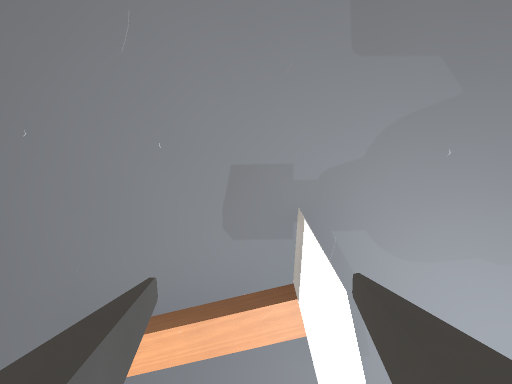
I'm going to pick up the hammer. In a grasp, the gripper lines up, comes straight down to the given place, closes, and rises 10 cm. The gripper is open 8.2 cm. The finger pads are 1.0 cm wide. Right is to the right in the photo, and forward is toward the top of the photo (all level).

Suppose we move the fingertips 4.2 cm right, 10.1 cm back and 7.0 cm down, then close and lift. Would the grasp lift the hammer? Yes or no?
No

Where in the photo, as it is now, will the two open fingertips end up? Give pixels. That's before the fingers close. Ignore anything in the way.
(255, 380) and (379, 378)

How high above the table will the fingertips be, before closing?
1.1 cm

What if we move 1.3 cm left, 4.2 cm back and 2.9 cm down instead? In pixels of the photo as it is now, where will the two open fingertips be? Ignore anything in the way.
(150, 336) and (307, 333)

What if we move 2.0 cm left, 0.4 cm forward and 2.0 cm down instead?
(125, 260) and (300, 256)

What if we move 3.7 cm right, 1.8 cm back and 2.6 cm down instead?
(247, 295) and (410, 292)

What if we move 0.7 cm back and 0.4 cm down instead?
(160, 298) and (348, 295)

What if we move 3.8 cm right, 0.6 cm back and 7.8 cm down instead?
(249, 239) and (379, 237)

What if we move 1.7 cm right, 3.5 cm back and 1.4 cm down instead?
(203, 343) and (375, 339)
